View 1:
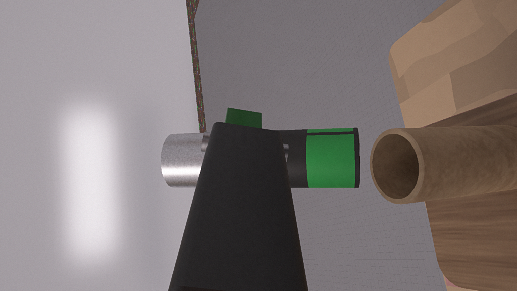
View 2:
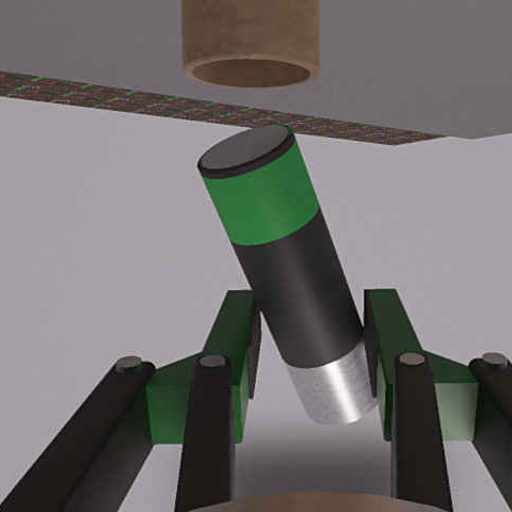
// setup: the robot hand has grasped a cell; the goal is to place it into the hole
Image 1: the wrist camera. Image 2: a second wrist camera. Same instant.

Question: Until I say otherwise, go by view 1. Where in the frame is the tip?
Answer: (358, 157)
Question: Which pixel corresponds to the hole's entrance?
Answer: (393, 166)
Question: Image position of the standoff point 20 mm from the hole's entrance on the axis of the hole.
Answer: (346, 170)
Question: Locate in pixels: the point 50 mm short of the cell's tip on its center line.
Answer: (221, 160)
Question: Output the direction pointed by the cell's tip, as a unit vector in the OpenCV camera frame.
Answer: [0.98, -0.02, -0.22]
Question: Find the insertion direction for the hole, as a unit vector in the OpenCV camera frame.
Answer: [0.93, -0.05, 0.36]
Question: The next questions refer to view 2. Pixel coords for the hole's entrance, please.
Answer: (251, 74)
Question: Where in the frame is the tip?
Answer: (244, 146)
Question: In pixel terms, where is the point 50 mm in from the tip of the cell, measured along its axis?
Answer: (320, 336)
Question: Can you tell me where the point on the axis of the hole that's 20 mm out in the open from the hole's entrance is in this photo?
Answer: (253, 176)
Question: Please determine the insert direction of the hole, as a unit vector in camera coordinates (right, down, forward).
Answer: [-0.01, -1.00, -0.08]
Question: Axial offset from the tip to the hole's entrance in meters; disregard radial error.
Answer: 0.0135 m
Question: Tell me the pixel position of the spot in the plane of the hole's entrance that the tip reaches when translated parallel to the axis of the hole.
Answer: (243, 78)
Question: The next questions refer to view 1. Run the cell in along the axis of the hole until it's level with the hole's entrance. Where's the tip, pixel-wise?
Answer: (389, 155)
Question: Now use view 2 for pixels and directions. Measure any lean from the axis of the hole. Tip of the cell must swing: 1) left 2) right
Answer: 2
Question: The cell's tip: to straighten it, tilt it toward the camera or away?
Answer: Away, by 28°.
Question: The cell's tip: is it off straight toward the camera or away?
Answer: Toward, by 28°.
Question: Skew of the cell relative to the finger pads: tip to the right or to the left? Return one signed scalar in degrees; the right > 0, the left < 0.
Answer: -18
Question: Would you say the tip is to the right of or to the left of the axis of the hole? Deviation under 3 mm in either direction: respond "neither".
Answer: neither
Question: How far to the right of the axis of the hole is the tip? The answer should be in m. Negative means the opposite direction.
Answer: -0.0018
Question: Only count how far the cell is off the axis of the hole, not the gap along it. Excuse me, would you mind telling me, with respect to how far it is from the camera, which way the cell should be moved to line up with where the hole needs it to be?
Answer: Nearer the camera
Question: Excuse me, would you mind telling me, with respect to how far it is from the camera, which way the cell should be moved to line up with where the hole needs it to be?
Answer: Nearer the camera
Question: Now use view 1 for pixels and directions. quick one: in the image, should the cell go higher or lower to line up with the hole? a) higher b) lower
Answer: b
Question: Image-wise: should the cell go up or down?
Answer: Down
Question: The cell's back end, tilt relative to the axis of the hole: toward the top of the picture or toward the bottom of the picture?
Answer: Up
